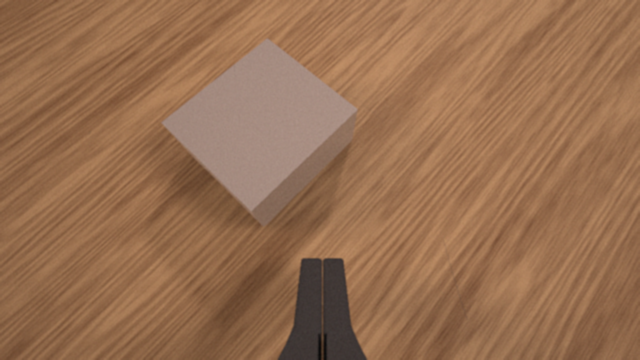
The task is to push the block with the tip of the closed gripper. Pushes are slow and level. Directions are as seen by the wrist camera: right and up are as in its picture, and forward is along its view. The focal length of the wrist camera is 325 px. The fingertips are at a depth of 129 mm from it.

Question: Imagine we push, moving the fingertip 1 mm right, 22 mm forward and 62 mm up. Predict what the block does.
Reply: It slides, and turns counterclockwise by about 25° (seen from above).

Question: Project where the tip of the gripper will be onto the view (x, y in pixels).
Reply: (324, 132)

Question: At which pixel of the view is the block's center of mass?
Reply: (265, 132)
